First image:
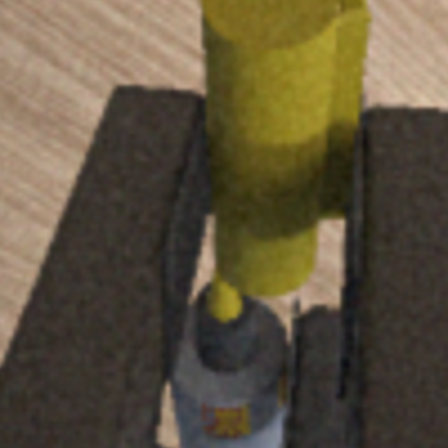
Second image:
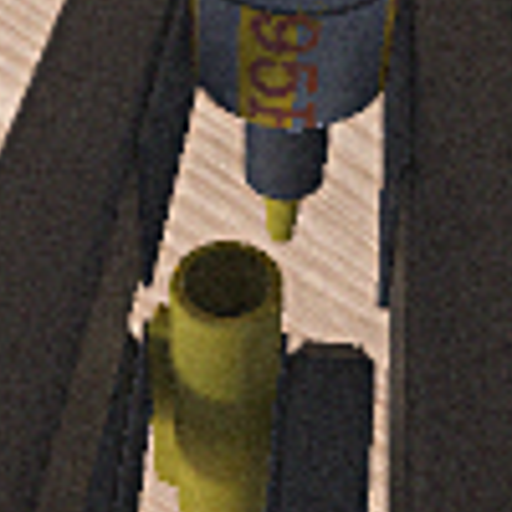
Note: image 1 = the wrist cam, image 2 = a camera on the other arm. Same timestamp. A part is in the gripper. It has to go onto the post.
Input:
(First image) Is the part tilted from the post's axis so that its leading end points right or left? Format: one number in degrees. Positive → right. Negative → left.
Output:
0
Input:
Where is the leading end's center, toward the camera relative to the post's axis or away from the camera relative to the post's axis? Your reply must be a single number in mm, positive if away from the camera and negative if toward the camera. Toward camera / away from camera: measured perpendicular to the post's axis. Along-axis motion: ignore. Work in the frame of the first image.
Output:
-1.2
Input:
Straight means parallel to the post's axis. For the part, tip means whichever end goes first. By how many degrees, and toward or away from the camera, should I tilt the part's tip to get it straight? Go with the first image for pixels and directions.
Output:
3 degrees, away from the camera.
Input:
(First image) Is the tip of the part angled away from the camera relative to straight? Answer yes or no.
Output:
no
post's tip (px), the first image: [222, 273]
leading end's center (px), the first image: [265, 255]
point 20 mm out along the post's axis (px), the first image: [216, 170]
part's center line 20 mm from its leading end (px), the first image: [267, 133]
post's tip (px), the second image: [280, 234]
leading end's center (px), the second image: [227, 282]
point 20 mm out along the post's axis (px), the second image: [272, 378]
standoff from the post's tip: 6.0 mm
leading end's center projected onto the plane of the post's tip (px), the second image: [228, 234]
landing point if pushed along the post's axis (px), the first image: [264, 283]
